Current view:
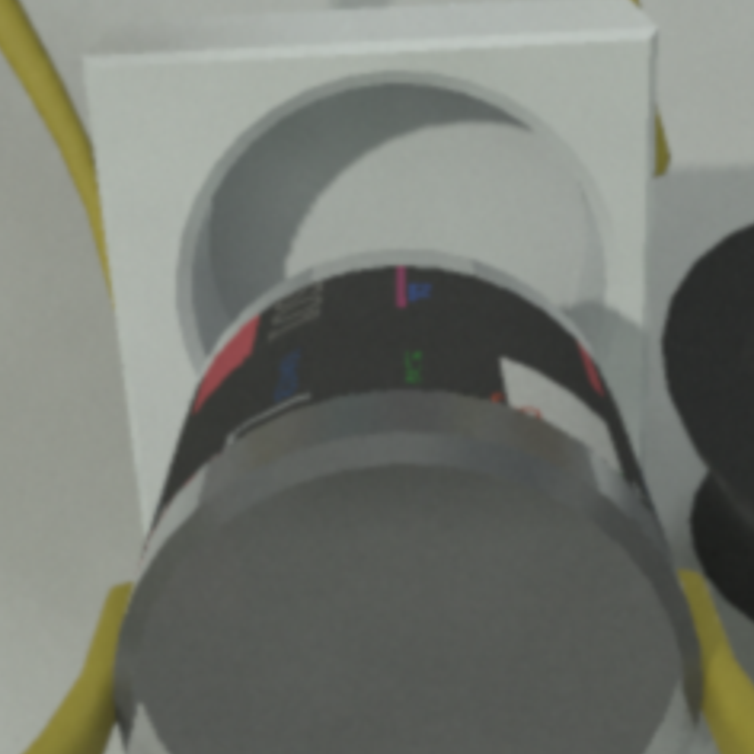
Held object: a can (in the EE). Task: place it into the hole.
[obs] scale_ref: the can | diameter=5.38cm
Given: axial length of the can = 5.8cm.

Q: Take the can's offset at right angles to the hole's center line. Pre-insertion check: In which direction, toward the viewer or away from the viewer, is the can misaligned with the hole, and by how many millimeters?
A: Away from the viewer, 9.4 mm
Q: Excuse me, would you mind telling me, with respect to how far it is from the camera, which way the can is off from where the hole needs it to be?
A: Too far from the camera
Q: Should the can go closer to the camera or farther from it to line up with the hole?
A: Closer
